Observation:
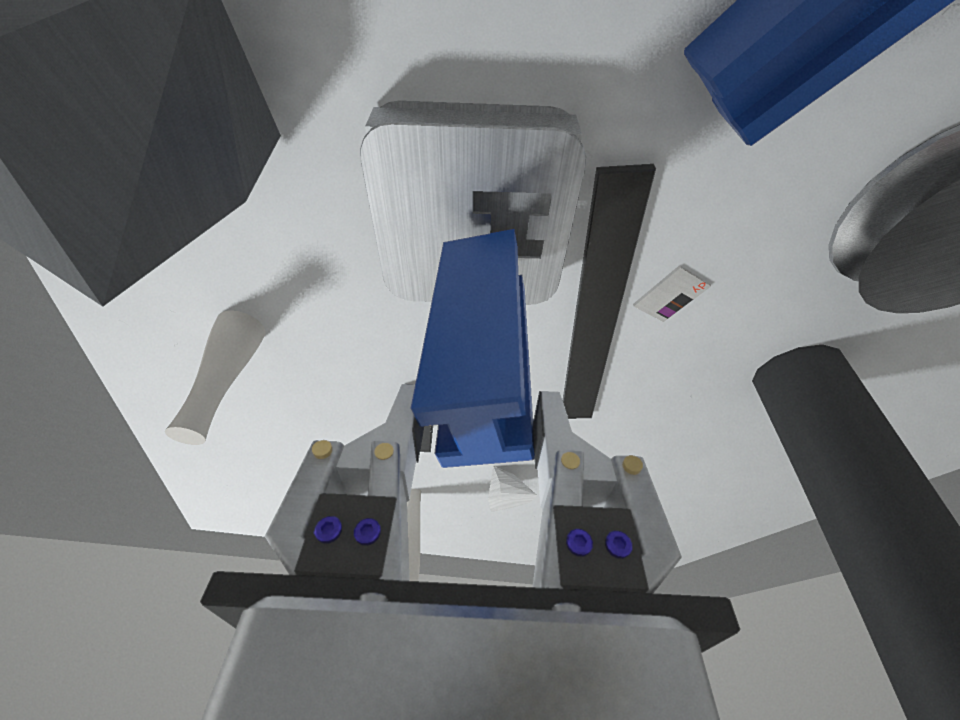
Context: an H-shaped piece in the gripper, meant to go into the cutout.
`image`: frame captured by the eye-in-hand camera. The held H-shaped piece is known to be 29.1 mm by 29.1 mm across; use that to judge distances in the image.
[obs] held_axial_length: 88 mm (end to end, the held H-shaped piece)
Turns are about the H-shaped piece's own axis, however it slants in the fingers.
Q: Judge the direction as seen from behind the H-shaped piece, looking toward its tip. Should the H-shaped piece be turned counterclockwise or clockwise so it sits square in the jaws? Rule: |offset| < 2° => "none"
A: clockwise
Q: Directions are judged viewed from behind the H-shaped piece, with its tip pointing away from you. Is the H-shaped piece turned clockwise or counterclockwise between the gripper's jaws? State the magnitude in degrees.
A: counterclockwise, 14°
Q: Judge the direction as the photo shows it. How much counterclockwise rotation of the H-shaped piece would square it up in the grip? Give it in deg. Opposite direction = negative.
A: -14
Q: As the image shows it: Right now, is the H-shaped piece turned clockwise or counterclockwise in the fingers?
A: counterclockwise
